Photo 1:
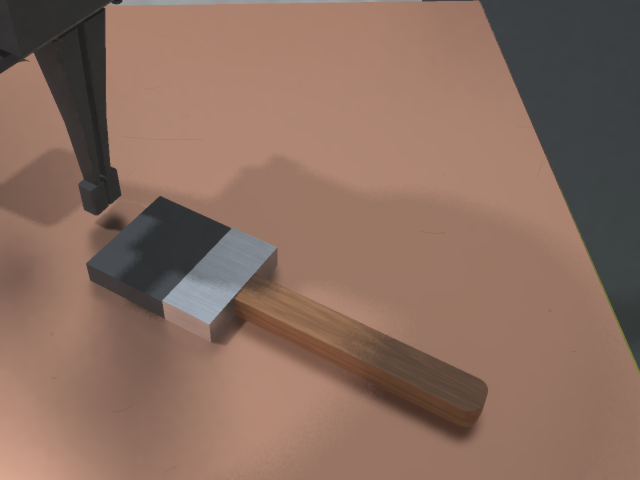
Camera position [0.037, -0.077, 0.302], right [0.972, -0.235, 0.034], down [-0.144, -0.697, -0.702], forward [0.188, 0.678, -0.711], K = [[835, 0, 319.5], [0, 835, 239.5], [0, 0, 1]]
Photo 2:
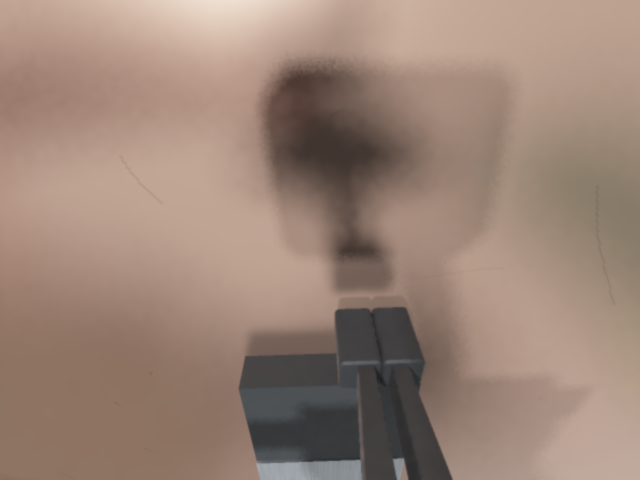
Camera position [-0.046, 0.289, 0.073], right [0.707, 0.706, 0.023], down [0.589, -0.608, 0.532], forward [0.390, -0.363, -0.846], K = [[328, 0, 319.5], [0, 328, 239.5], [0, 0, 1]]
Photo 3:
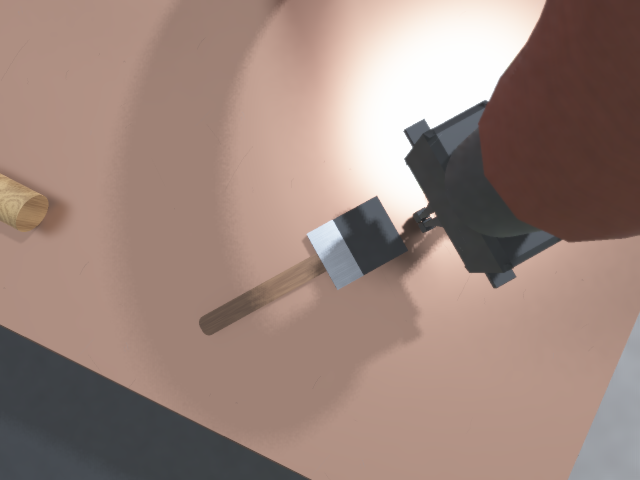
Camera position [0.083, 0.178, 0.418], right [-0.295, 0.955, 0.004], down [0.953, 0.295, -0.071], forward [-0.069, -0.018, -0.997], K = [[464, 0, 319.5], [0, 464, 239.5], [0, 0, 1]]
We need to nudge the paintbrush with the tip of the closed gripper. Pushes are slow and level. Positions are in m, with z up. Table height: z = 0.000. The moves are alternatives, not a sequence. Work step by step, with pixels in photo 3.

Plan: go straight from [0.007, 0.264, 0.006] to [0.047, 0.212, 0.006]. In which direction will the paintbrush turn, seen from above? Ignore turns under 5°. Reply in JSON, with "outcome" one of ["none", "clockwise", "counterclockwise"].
Center of mass: [321, 262]
Path: [435, 220] to [366, 245]
The line of the push goes through the center of mass.
That leaves almost no lever to turn it.
Answer: {"outcome": "none"}

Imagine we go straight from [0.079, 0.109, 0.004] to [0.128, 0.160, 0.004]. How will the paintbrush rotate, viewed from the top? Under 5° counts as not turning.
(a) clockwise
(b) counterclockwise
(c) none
Center of mass: [321, 262]
Path: [245, 245] to [283, 315]
Looking along the push, its line passes 0.052 m right of the center of mass.
Pushing on the right turns it counterclockwise.
Answer: b

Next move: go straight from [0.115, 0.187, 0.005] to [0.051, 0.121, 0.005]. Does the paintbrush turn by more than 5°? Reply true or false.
Center of mass: [321, 262]
Path: [317, 310] to [267, 220]
Looking along the push, its line passes 0.024 m left of the center of mass.
Pushing on the left turns it clockwise.
Answer: true
